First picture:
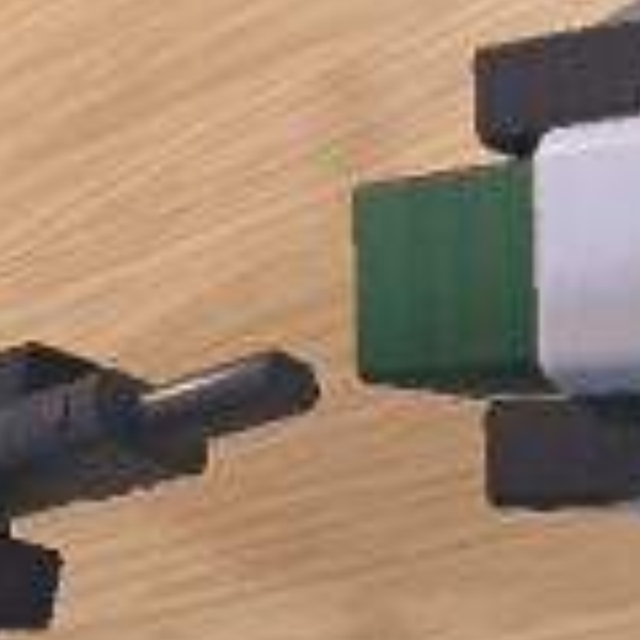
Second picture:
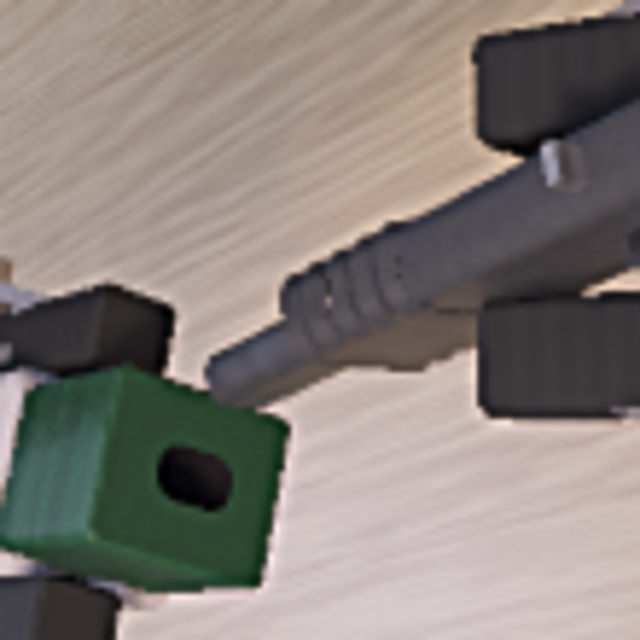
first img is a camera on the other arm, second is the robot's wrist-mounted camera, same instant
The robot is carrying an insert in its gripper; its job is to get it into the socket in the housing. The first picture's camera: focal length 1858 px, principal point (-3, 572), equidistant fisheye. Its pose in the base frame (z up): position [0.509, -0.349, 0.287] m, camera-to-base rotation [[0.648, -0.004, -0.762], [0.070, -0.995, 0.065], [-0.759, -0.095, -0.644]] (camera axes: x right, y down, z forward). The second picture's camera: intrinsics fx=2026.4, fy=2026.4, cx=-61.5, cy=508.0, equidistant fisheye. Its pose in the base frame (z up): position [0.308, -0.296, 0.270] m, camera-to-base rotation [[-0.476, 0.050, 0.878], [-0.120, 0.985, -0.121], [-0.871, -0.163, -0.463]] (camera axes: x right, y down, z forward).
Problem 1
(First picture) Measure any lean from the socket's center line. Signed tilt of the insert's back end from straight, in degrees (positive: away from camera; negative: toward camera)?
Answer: -2°

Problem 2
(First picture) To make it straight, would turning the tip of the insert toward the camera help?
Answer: Yes

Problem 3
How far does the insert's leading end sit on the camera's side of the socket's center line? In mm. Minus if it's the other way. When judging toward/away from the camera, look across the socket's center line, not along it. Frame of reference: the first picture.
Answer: 4

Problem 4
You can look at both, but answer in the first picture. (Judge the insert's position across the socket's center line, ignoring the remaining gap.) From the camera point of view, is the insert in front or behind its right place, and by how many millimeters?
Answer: In front, 4 mm

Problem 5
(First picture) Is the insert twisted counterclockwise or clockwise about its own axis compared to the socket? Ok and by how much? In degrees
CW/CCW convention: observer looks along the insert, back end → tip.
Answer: counterclockwise, 13°

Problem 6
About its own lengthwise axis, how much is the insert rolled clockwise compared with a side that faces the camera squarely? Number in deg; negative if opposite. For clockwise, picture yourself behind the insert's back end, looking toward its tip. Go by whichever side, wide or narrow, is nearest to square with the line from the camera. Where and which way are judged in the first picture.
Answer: -28

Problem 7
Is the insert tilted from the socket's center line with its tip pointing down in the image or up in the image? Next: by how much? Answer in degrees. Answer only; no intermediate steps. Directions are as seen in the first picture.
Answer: up, 10°

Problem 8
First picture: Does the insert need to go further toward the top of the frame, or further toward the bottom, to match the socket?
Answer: Further toward the top

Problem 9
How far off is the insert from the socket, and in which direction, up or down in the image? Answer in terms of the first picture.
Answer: 5 mm down
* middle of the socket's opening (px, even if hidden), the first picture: (417, 295)
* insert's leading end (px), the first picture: (293, 379)
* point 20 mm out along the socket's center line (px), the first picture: (204, 320)
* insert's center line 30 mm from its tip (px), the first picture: (9, 467)
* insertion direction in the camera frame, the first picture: [0.68, 0.00, -0.73]
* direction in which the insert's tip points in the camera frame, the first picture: [0.68, -0.17, -0.71]
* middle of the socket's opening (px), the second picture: (195, 478)
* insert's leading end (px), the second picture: (239, 381)
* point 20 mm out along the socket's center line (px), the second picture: (358, 457)
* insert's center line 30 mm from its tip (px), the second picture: (524, 243)
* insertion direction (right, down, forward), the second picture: [-0.44, 0.06, 0.90]
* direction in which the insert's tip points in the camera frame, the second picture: [-0.45, 0.23, 0.86]
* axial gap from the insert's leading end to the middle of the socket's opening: 9 mm
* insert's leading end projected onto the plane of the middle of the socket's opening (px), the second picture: (173, 394)
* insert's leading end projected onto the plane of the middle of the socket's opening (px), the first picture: (393, 371)
